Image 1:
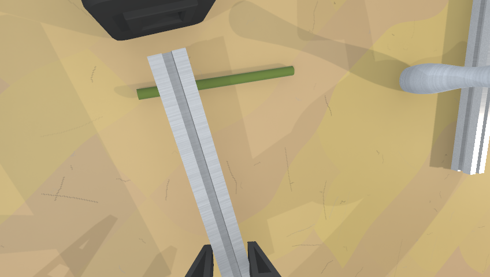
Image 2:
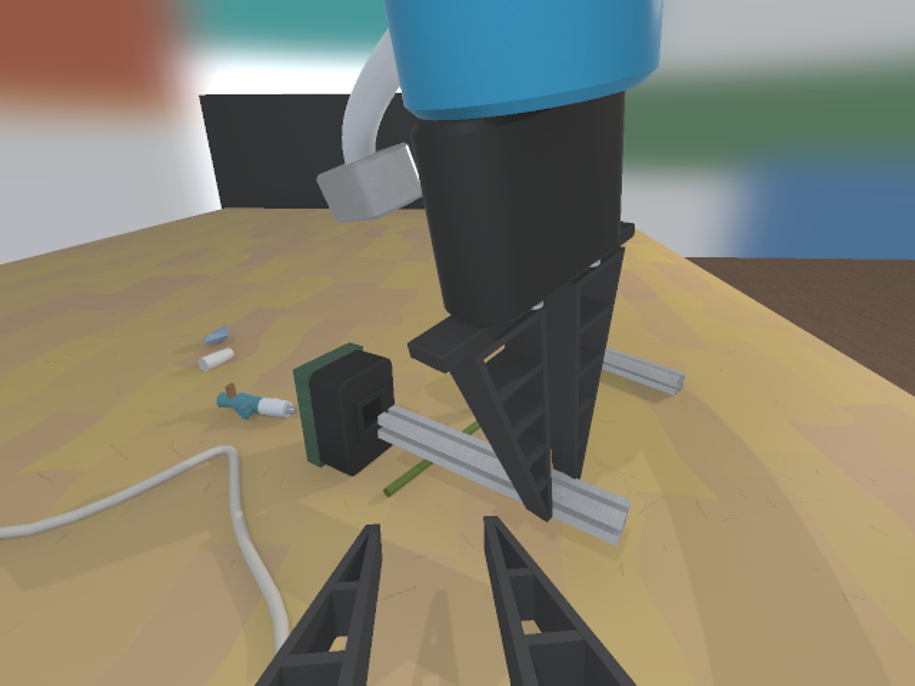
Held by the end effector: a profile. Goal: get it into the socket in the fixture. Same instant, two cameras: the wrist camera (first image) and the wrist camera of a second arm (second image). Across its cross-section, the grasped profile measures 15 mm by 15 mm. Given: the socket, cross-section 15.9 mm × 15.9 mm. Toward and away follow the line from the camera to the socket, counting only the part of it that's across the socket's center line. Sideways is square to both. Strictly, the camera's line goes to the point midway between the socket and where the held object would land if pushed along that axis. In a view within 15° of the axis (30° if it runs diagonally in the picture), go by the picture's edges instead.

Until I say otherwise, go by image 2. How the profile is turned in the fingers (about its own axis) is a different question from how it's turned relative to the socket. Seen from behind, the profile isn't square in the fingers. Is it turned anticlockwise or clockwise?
clockwise

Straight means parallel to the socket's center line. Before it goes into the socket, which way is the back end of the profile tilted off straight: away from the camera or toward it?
The back end is tilted 2° away from the camera.

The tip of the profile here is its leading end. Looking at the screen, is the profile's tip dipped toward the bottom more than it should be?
No

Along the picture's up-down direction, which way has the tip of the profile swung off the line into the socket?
Upward

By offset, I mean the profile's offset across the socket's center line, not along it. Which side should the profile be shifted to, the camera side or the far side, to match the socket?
The far side, 2.3 mm.

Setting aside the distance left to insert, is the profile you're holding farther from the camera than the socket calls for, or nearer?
Nearer

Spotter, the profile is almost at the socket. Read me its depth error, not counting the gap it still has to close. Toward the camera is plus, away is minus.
+2.3 mm

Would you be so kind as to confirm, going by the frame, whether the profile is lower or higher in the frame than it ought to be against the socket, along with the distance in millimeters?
Lower, 1.8 mm

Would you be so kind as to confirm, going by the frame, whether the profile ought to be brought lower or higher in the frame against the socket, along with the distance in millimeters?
Higher, 1.8 mm
